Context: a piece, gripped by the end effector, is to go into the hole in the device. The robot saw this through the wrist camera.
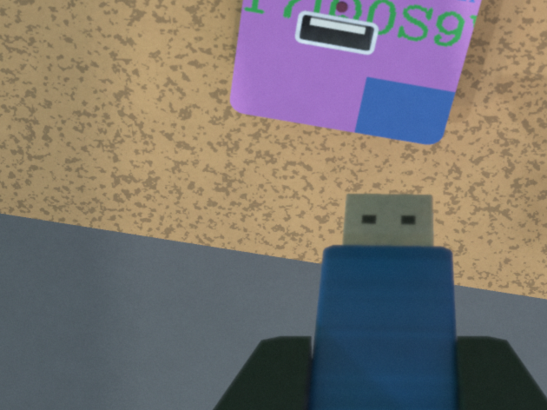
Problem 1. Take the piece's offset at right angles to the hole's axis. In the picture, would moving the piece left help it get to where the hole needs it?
Yes
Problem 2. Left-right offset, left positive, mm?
-10.0 mm
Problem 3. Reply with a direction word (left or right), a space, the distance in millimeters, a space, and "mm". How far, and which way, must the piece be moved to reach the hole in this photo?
left 10.0 mm
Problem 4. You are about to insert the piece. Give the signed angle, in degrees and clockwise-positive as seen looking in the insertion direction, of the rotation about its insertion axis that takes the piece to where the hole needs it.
+11°
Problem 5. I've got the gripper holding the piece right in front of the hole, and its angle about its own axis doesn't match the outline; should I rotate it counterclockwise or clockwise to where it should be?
Rotate it 11° clockwise.
